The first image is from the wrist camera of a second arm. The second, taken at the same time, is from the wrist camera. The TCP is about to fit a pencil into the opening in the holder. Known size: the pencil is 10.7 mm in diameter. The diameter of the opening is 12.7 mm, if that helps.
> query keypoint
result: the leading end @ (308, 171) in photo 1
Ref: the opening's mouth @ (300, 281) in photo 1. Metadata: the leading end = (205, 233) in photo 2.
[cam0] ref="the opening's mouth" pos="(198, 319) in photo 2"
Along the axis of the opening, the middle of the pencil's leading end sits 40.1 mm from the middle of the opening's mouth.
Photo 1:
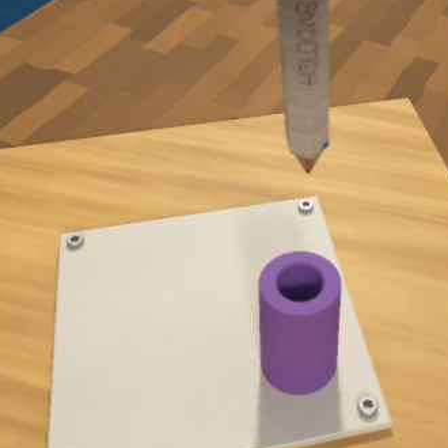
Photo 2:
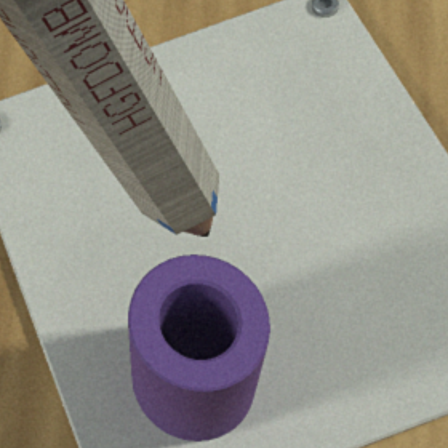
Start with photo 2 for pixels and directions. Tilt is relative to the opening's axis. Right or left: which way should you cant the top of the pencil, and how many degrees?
Right, 15 degrees

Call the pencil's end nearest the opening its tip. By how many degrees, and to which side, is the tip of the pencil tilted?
15° to the right

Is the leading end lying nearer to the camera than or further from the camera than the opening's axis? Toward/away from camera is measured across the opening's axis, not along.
nearer

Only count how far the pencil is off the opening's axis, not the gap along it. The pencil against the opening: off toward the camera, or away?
toward the camera

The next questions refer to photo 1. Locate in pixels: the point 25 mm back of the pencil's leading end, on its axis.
(306, 109)

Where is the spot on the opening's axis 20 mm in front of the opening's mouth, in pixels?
(300, 228)

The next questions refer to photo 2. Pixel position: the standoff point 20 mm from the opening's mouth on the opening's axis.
(202, 275)

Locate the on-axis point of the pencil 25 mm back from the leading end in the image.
(154, 152)

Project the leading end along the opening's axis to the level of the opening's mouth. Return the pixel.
(196, 330)

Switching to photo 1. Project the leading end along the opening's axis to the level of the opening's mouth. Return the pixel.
(305, 283)
